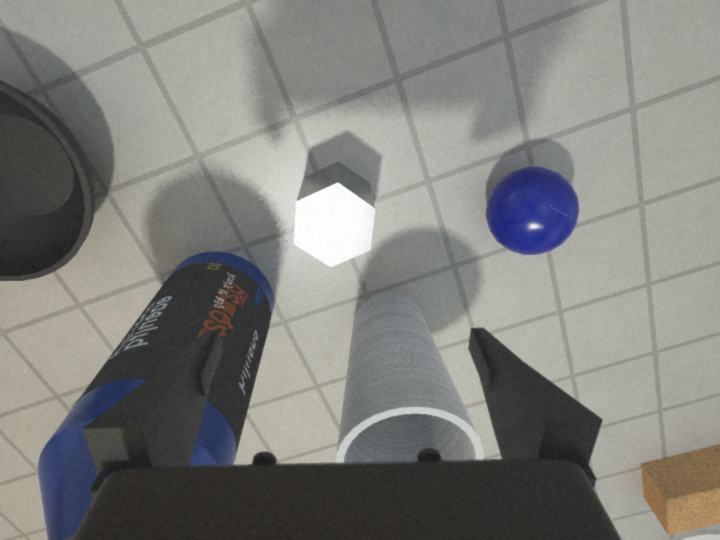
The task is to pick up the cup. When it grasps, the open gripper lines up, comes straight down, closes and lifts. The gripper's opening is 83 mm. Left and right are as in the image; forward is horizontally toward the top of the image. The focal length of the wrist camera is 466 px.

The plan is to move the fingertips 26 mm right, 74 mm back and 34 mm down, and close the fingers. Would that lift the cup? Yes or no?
Yes

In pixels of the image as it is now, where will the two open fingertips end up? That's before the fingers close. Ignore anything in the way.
[315, 429] and [490, 425]

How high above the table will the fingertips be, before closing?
86 mm

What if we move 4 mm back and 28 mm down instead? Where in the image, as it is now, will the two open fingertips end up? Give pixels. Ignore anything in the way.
[239, 307] and [451, 305]

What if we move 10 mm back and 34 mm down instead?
[244, 312] and [446, 310]

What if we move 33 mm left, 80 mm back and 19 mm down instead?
[181, 465] and [368, 461]

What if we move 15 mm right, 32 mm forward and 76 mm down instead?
[285, 183] and [469, 183]

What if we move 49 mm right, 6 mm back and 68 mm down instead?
[360, 265] and [534, 263]

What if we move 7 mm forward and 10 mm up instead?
[210, 340] and [479, 337]

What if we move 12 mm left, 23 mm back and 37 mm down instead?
[221, 336] and [415, 334]

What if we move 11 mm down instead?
[228, 323] and [462, 321]
